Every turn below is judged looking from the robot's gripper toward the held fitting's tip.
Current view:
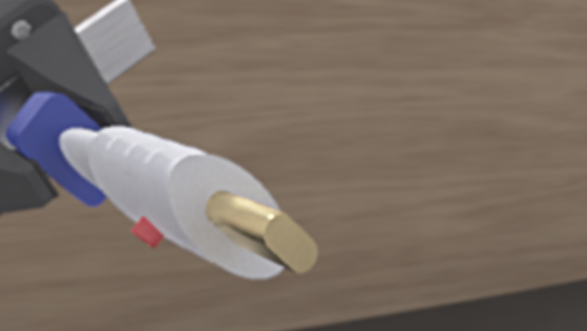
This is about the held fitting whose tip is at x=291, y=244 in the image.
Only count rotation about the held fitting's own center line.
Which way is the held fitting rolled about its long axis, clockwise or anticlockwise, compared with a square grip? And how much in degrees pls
16° clockwise
